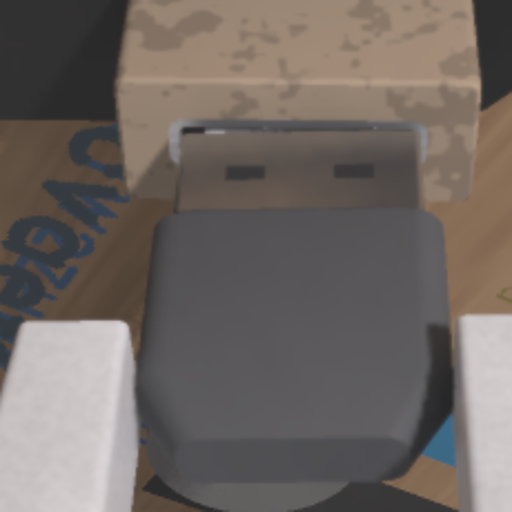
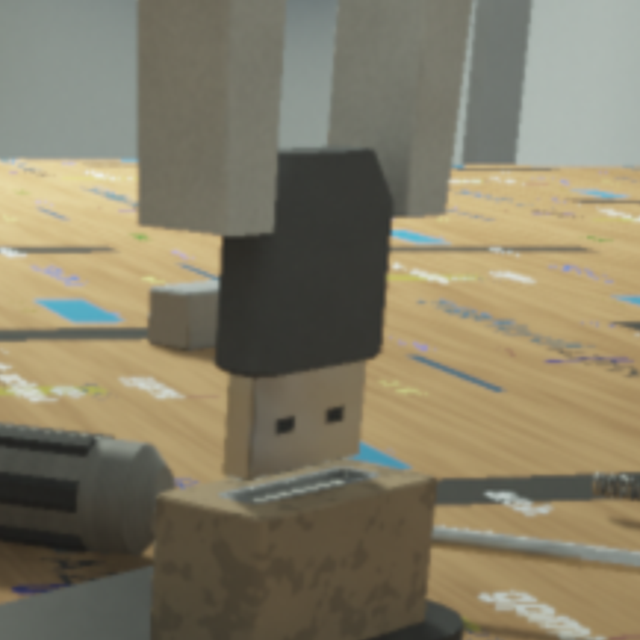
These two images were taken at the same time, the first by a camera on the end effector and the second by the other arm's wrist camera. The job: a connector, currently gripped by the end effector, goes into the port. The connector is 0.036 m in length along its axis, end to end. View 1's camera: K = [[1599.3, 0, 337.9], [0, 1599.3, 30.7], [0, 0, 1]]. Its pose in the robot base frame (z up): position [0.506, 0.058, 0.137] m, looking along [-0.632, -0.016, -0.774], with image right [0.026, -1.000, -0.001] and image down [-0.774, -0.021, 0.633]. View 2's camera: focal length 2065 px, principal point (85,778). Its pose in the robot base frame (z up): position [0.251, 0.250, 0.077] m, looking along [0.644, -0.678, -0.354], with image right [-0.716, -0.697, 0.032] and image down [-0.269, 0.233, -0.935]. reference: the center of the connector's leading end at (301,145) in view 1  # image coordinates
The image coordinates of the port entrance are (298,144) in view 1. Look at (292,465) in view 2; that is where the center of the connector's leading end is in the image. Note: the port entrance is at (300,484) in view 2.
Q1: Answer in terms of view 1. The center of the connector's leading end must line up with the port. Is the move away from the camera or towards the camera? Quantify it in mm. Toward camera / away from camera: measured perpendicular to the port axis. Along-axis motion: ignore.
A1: 2 mm away
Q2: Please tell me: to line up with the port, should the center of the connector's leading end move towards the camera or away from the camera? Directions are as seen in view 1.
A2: Away
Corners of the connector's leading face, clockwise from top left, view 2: (220,476), (333,449), (361,455), (248,482)
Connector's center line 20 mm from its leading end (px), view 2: (304,293)
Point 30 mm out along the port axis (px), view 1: (290,393)
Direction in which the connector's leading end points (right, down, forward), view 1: [0.00, -0.63, 0.77]
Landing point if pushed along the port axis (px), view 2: (291,482)
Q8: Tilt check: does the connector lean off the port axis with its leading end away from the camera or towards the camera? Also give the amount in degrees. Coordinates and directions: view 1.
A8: 0.0°
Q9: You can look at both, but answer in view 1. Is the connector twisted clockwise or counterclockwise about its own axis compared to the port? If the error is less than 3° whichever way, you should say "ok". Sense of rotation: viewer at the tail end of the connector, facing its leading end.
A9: ok
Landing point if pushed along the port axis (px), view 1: (302,131)
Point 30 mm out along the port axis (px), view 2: (319,223)
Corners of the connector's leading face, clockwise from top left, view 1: (181,131), (420,127), (420,159), (184,163)
